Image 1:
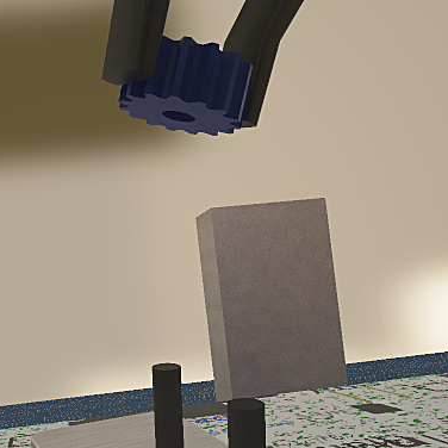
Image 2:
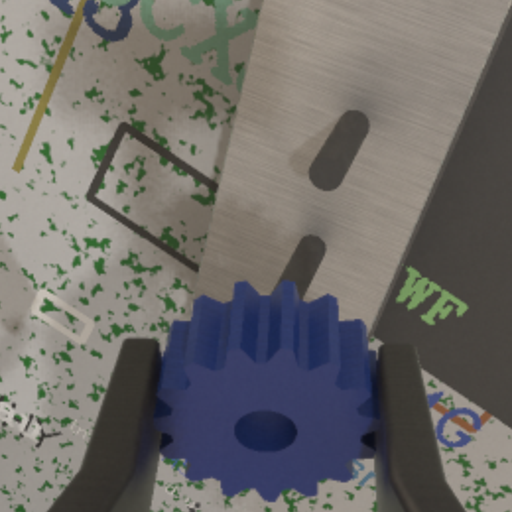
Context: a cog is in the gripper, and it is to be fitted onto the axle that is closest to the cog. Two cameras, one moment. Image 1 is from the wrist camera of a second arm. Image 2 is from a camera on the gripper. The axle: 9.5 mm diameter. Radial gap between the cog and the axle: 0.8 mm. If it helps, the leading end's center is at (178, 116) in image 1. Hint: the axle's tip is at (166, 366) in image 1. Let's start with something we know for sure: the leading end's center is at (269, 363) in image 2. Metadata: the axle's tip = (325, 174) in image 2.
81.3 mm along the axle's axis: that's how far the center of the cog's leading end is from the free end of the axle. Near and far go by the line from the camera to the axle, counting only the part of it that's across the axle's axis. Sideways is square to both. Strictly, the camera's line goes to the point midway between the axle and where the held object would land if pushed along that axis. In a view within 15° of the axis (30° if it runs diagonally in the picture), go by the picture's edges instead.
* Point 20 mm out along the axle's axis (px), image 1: (163, 306)
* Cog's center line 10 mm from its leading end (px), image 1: (185, 85)
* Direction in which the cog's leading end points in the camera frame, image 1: [-0.22, 0.98, 0.05]
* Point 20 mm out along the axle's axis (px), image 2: (306, 207)
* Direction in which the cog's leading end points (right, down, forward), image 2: [0.04, -0.69, 0.72]
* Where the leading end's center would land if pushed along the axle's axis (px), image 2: (358, 182)
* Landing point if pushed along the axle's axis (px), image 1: (188, 362)
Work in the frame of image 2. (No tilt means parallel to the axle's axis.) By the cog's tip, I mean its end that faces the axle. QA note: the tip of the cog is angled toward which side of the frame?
Left
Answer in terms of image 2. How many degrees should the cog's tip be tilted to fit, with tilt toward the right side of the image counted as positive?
15.9°
